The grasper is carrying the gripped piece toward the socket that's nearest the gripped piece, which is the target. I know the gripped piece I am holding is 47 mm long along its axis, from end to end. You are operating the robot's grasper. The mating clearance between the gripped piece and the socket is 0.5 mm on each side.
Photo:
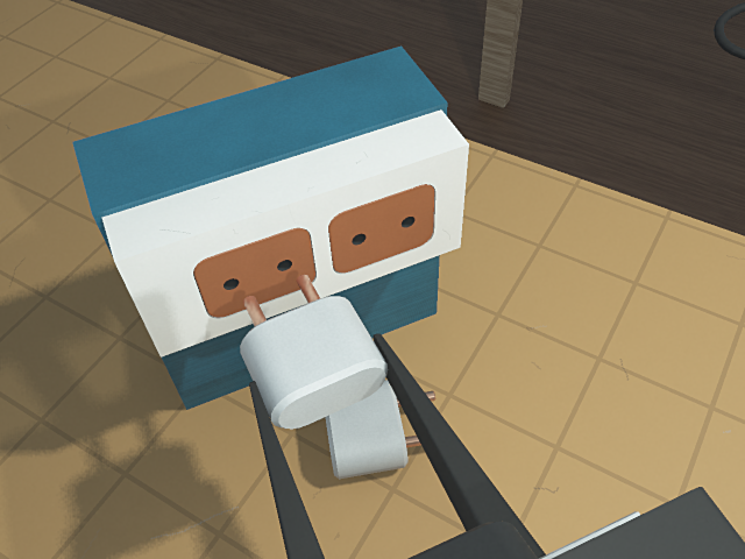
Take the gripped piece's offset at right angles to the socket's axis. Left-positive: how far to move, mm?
3.4 mm
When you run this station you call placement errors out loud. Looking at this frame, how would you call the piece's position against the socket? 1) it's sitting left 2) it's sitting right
2
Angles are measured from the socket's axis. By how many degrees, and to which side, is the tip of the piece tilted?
3° to the left
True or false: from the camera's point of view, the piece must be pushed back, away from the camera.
False
